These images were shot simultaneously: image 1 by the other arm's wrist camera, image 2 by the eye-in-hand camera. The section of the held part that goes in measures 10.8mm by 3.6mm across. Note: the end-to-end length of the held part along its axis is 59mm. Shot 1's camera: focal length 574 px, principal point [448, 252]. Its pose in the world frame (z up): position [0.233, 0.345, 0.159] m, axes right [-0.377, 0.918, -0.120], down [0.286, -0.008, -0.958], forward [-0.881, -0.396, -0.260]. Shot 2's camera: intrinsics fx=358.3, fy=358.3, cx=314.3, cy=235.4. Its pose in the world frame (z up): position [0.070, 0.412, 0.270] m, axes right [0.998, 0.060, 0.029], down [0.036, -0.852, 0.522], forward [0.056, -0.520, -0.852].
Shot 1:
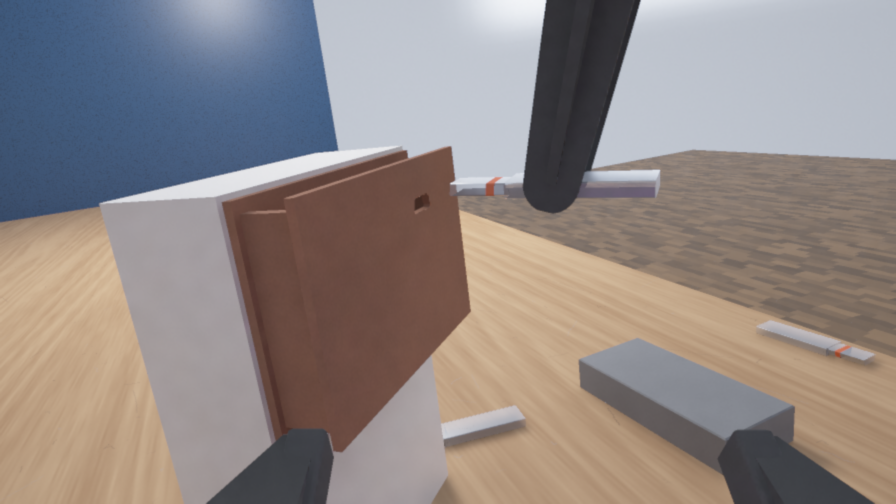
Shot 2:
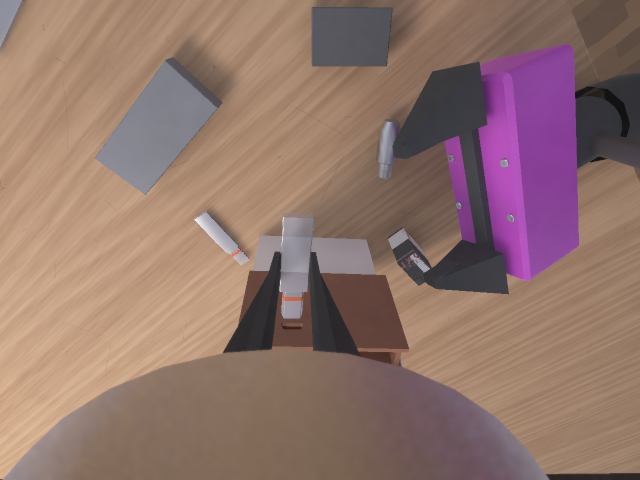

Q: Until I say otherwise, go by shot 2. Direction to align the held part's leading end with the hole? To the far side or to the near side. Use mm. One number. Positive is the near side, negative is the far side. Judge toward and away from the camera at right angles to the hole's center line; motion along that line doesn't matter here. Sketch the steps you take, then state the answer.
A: Shot 2: tip at [291, 316], hole at [291, 326]
Shot 1: tip at [455, 186], hole at [422, 203]
Let g be the gap along the axis, d the offset away from shot 2's camera, and s the offset to the right in shot 2
s ≈ -0.4 mm
In shot 2 it looks 5.0 mm out along the axis: 0.7 g + 0.71 d = 5.0
In shot 1 it looks -4.6 mm across the axis (down is positive): 0.98 d + 0.19 s = -4.6
Solving: g = 11.8 mm, d = -4.6 mm
Answer: -4.6
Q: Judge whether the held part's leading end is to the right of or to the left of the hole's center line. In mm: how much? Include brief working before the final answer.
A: Tip at [291, 316], hole at [291, 326]
Gap along the axis ≈ 12.0 mm
Pushed straight in, it lands at [291, 332]
Its miss has a component of 0.7 px left
Scale that way ≈ 1.84 px/mm
Offset = 0.7 / 1.84 = 0.4 mm
Answer: left, 0.4 mm
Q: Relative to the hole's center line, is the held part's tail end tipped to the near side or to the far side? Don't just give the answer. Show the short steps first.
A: If it were straight, the held part would be seen about 46° from end-on
It's seen about 48° from end-on
Its tail end leans 48 - 46 = 2° to the far side, so its tip points to the near side
Answer: far side
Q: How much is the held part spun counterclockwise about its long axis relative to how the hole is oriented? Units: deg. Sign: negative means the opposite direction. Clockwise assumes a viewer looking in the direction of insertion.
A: 3
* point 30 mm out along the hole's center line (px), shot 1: [513, 198]
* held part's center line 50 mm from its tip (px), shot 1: [624, 184]
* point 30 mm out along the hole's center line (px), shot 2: [293, 283]
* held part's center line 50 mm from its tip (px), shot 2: [297, 232]
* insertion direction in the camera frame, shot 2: [-0.06, 0.85, 0.52]
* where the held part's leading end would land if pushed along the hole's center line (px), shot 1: [420, 188]
